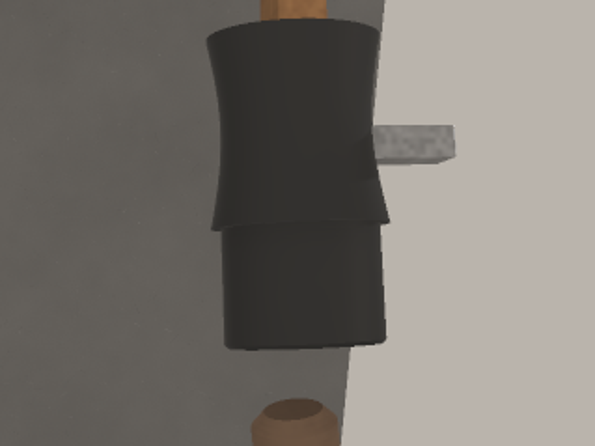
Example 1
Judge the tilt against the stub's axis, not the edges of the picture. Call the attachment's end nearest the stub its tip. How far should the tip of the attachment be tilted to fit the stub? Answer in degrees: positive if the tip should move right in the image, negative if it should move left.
+3°
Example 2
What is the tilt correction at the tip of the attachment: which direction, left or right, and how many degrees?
Right, 3°
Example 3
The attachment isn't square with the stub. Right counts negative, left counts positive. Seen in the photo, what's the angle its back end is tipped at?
-3°
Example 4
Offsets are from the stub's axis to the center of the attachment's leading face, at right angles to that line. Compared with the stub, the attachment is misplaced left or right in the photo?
Right
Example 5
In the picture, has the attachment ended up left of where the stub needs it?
No
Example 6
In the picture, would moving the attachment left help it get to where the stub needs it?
Yes
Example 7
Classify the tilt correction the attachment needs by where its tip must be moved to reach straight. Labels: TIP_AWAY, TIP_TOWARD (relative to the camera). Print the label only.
TIP_AWAY
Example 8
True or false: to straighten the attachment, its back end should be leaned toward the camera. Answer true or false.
true
